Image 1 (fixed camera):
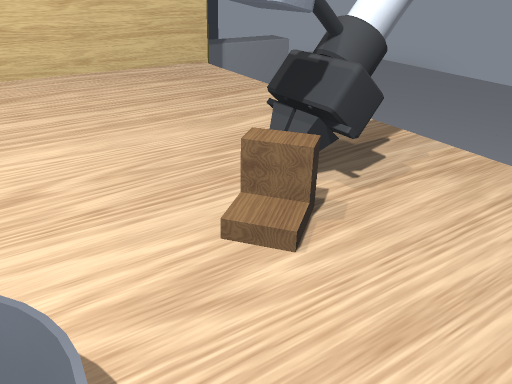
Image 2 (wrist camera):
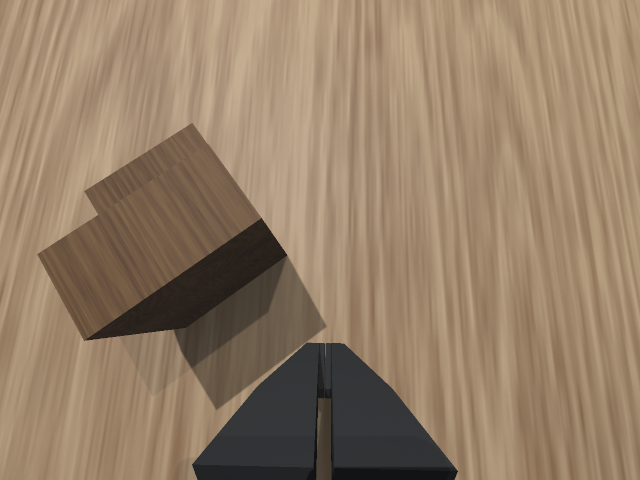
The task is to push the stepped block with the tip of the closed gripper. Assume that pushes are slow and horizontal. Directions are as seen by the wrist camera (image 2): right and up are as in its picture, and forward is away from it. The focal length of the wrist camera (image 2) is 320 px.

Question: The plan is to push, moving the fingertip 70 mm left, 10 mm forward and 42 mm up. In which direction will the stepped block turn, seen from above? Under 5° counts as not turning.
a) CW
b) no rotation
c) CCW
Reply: a

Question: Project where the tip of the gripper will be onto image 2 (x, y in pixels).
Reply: (164, 244)

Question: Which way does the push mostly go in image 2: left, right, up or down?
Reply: left

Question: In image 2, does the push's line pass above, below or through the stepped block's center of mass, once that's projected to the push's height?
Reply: Below it

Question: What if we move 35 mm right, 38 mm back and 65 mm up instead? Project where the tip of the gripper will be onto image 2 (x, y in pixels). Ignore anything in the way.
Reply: (449, 167)

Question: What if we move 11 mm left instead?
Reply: (298, 347)

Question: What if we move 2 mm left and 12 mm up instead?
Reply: (320, 319)

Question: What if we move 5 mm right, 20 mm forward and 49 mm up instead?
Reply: (334, 228)

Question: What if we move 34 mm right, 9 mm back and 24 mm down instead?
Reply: (416, 419)
